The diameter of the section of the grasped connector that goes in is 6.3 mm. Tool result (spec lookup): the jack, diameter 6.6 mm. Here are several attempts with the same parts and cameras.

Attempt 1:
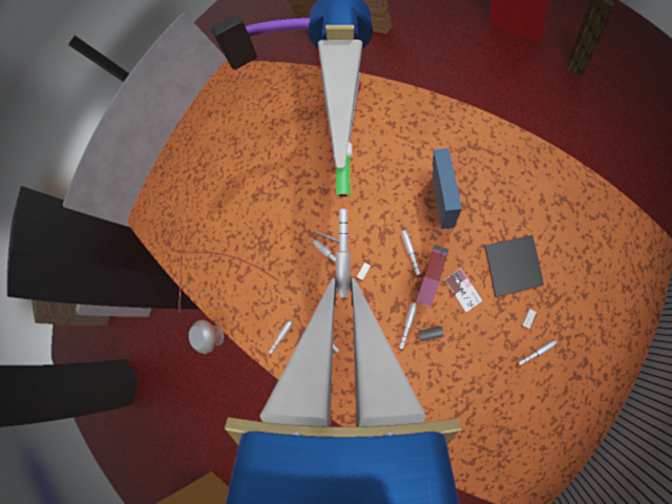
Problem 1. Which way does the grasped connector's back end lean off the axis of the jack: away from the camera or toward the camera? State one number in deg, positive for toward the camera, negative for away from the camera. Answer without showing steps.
-13.1
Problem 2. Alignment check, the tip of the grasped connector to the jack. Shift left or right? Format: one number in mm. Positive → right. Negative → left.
0
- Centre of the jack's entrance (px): (343, 195)
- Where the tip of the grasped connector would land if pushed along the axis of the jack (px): (343, 193)

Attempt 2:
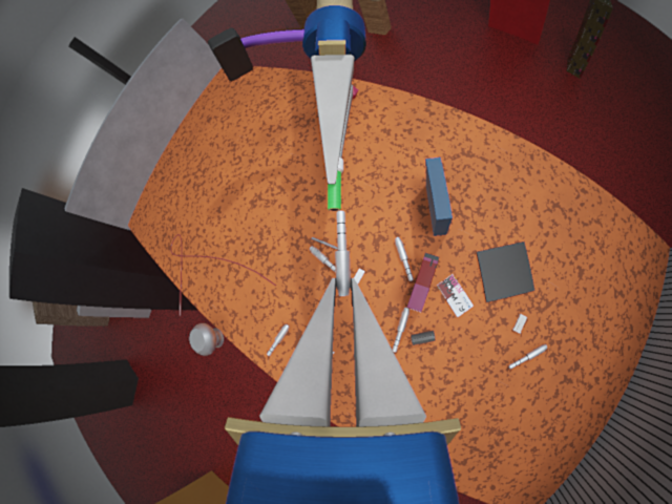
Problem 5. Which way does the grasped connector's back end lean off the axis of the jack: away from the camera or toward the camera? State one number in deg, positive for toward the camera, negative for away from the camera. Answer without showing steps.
0.1
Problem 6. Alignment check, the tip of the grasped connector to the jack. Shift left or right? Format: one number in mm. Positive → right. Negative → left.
-5
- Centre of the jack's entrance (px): (334, 209)
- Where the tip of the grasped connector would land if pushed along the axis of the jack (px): (340, 208)

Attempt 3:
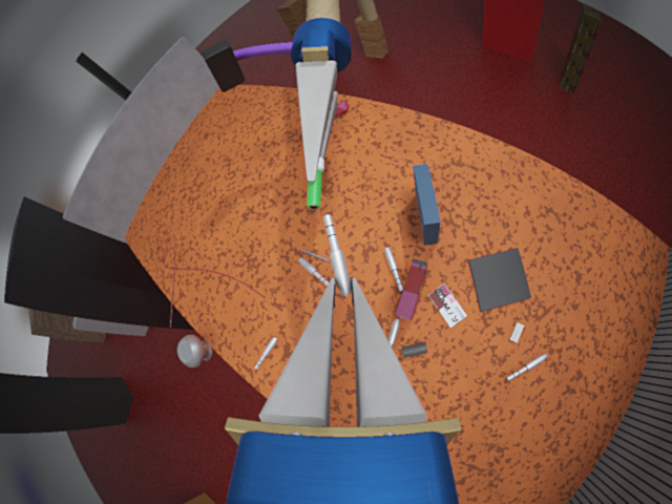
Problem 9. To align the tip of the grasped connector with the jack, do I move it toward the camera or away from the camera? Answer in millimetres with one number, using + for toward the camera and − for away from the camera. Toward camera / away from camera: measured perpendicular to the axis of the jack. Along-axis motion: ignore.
3
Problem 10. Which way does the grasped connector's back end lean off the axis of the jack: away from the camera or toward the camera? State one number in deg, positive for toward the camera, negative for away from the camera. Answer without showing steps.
2.4
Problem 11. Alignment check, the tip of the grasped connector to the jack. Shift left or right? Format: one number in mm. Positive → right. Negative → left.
-10
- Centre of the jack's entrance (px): (313, 207)
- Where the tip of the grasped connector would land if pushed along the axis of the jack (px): (327, 209)

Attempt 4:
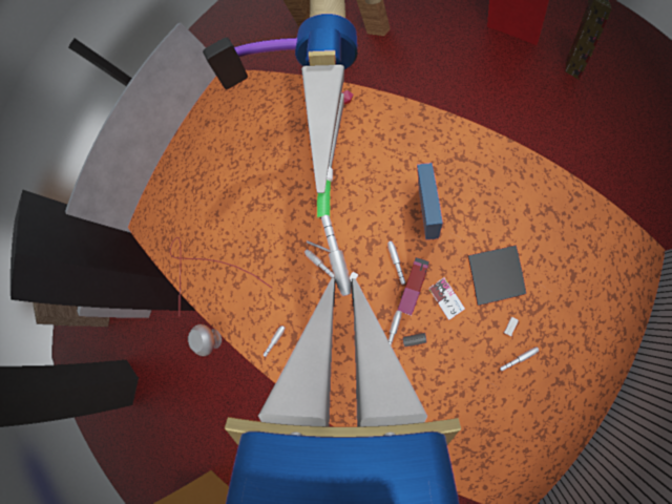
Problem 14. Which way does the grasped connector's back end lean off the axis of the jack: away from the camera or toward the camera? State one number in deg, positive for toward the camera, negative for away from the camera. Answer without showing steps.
8.1
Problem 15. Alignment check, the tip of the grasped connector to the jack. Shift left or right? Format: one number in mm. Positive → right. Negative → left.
-1
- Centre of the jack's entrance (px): (323, 217)
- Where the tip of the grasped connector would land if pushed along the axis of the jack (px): (325, 215)

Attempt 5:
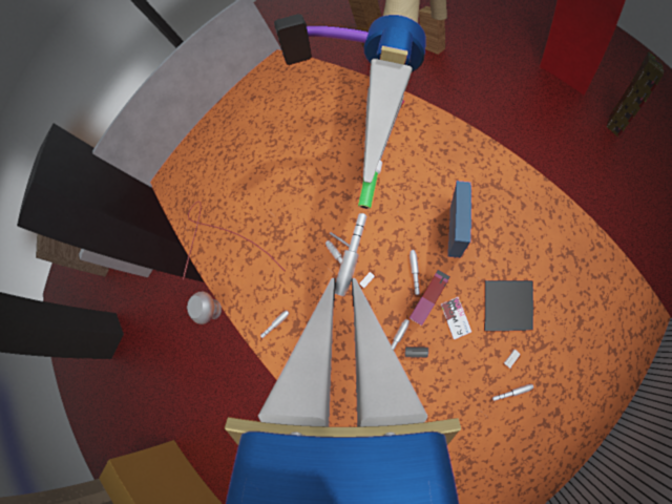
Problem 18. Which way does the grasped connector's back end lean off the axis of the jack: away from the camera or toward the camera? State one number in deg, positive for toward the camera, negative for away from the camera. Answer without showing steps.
0.1
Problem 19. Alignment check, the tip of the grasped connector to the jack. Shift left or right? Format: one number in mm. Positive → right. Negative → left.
0
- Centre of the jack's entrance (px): (364, 207)
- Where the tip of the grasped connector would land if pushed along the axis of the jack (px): (365, 203)

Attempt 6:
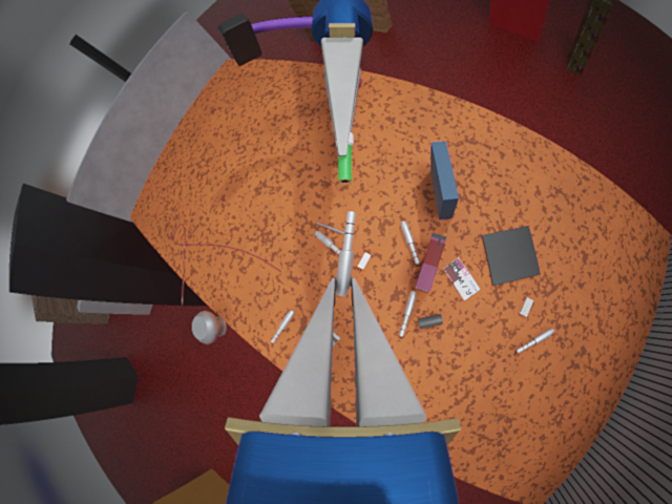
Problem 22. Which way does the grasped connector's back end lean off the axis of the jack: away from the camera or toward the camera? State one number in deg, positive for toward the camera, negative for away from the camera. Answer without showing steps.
0.6
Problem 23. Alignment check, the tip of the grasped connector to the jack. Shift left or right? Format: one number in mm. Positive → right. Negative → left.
-5
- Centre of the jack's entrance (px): (345, 181)
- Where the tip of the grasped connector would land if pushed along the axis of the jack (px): (351, 181)

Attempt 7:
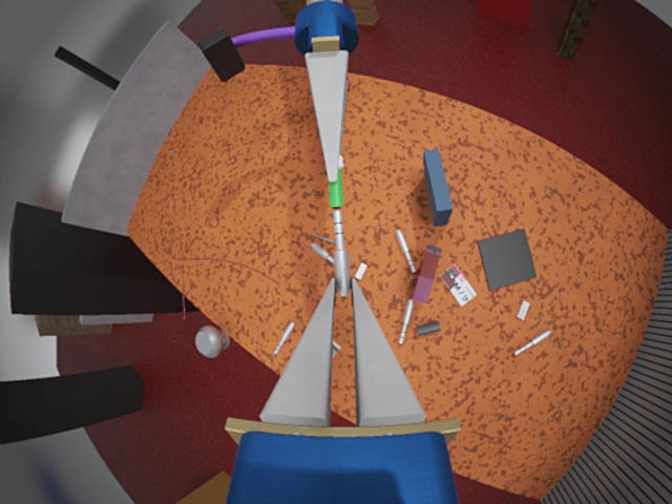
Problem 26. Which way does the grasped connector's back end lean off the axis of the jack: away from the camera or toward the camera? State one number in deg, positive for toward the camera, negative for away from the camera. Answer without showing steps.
0.7
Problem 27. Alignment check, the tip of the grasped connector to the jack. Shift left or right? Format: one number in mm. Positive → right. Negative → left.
0
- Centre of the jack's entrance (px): (336, 207)
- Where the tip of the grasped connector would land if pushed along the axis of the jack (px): (337, 206)
